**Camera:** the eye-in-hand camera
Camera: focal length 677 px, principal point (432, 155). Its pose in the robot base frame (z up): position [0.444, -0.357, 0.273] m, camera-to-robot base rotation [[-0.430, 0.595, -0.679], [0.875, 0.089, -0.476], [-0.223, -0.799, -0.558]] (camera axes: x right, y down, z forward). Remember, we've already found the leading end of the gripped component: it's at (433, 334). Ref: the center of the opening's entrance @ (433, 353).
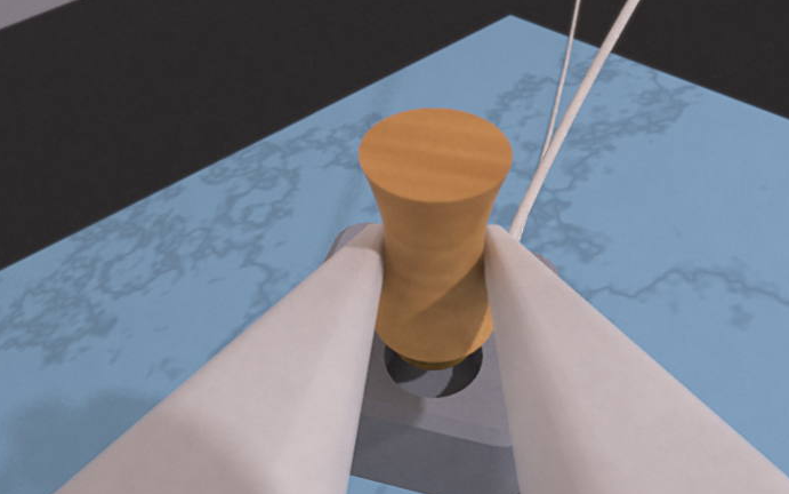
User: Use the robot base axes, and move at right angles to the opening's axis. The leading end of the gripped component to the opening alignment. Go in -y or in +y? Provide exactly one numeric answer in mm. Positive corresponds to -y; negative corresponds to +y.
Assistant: -1.0
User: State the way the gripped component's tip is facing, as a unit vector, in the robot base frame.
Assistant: [0.04, -0.24, -0.97]
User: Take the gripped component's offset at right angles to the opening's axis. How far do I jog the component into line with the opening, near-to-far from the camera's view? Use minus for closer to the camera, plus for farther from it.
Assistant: -2.3 mm
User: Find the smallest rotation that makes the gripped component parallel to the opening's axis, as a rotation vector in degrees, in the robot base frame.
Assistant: [0, 0, 0]
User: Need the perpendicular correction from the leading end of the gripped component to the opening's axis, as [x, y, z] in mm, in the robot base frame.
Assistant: [2.0, 1.0, -0.2]
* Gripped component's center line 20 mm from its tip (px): (434, 249)
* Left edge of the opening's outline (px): (384, 352)
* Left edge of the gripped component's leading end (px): (392, 334)
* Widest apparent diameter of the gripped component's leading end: 82 px
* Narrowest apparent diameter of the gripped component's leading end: 68 px
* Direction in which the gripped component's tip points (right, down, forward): [-0.01, 0.78, 0.63]
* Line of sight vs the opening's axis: 35 deg
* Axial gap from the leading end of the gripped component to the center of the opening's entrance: 1.7 mm
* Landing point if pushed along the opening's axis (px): (433, 341)
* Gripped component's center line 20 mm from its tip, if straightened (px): (434, 249)
